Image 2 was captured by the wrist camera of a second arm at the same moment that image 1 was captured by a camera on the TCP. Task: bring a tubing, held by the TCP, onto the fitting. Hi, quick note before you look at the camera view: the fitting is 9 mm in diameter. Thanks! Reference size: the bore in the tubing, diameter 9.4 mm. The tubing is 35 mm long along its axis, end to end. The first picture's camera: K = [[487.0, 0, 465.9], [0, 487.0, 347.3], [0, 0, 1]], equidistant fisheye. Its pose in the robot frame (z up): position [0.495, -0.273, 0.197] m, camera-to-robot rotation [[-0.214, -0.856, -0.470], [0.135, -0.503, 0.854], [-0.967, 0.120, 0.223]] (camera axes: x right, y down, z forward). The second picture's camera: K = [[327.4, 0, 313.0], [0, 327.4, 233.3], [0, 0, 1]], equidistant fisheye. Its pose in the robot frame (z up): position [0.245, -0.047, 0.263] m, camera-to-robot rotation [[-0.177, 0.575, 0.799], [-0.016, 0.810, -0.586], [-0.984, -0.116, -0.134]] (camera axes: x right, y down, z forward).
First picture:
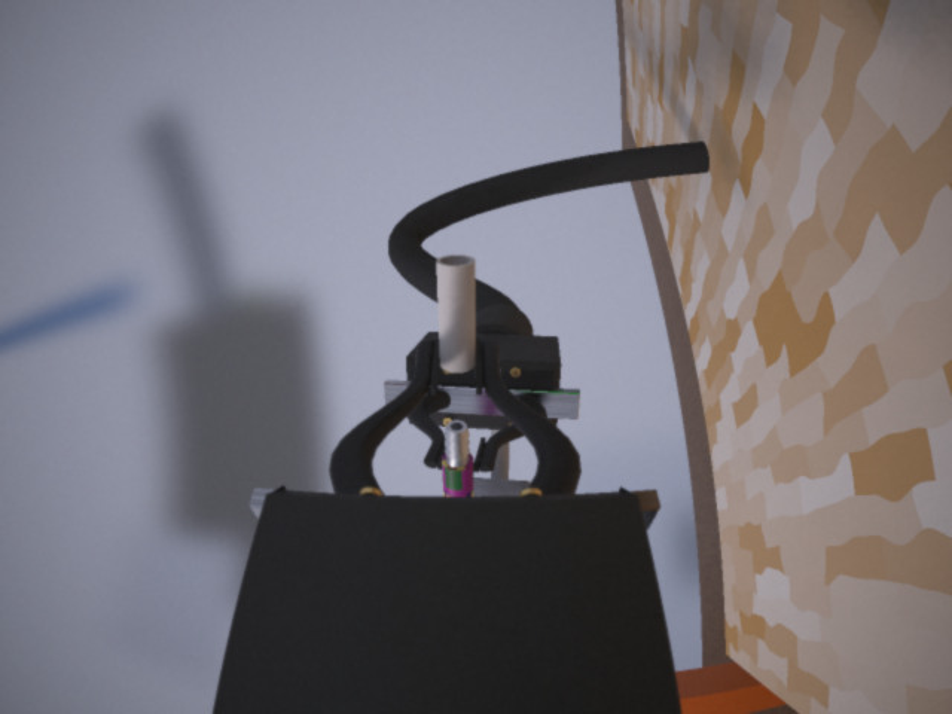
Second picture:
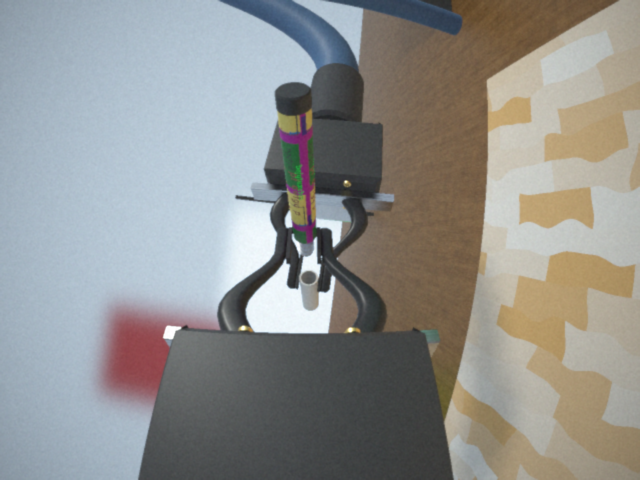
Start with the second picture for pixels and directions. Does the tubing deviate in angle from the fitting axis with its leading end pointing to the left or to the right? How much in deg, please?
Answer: right, 1 deg
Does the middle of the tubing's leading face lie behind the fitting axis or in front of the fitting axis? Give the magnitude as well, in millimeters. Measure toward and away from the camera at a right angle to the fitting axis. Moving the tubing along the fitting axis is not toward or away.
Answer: in front, 3.5 mm
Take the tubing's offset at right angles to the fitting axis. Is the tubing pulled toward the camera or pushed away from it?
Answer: pulled
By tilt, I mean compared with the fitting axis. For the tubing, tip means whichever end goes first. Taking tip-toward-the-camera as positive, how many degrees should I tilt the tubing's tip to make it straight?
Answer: 2 degrees
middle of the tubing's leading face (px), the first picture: (457, 364)
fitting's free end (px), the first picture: (456, 426)
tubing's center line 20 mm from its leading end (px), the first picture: (456, 307)
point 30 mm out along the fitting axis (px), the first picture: (454, 352)
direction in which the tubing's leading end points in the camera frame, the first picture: [0.01, 0.88, 0.47]
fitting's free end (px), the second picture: (306, 251)
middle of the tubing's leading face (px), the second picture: (308, 277)
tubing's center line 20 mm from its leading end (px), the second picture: (309, 293)
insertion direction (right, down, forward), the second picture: [-0.03, -0.59, -0.81]
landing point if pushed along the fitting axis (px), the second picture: (306, 256)
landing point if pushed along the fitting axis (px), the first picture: (459, 420)
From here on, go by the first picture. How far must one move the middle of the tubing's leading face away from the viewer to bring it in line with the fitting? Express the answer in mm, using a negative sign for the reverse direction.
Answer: -3.4
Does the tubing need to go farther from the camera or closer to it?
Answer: Closer to the camera, by 3.4 mm.
